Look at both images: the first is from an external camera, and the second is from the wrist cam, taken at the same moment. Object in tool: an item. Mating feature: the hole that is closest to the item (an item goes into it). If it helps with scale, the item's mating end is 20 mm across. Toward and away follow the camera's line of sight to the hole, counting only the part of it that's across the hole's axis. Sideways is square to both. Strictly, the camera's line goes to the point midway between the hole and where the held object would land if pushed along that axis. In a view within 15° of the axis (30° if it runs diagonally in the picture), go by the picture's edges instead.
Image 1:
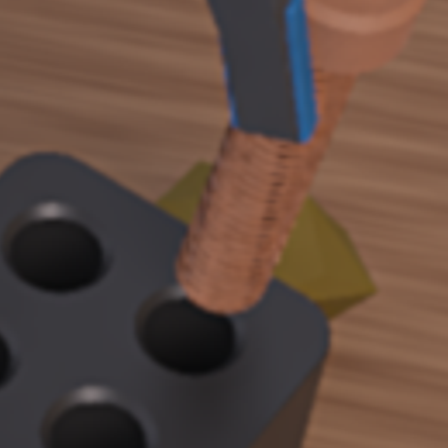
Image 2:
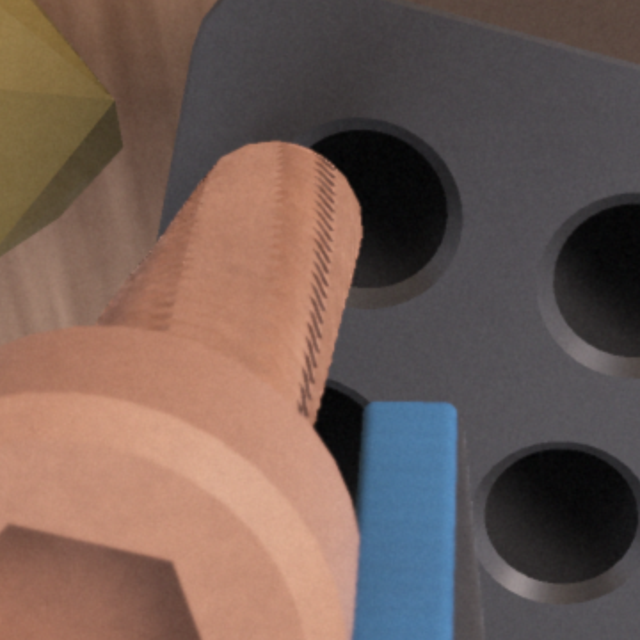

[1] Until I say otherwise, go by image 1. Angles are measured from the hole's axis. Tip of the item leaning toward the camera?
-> No
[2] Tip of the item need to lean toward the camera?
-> Yes
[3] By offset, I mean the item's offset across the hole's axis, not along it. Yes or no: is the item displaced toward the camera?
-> No
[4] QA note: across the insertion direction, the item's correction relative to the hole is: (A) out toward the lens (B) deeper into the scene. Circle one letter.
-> A
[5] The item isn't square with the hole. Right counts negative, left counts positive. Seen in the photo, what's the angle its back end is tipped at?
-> -6°
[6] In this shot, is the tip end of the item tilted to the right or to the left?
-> It's tilted to the left.
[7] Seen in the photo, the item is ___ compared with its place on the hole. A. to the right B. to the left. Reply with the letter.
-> A
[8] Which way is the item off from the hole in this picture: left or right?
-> right
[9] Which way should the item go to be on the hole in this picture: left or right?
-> left
